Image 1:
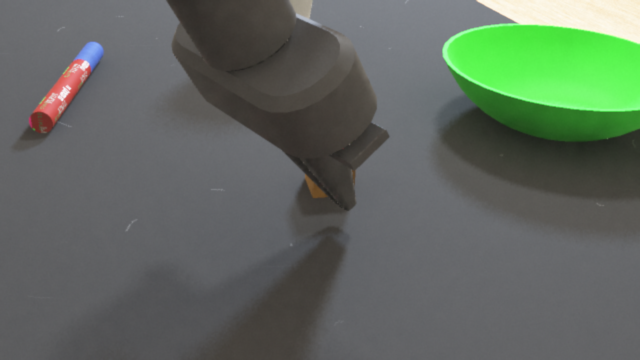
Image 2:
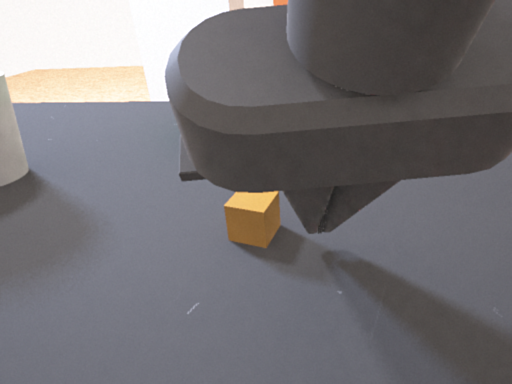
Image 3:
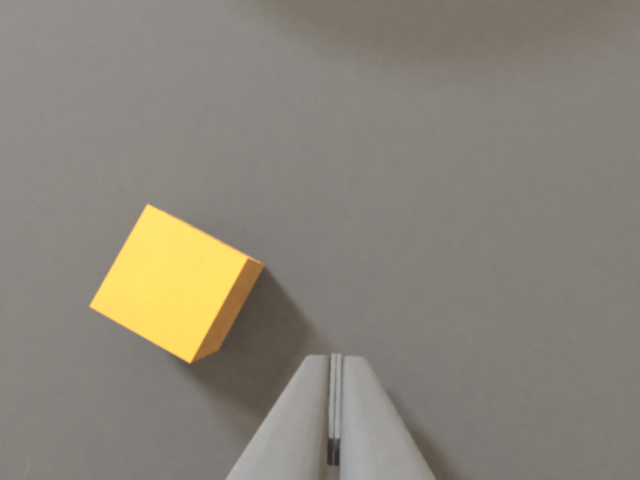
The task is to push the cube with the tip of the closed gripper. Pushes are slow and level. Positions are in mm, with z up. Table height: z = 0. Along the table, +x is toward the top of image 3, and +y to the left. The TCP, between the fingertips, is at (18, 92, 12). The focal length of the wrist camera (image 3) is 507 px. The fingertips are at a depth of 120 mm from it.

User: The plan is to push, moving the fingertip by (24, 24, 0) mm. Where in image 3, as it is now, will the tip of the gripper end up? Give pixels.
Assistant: (235, 264)

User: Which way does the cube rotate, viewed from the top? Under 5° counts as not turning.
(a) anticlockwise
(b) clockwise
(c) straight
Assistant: a

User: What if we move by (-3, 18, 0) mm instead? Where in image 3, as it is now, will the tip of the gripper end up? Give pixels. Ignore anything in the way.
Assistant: (260, 380)
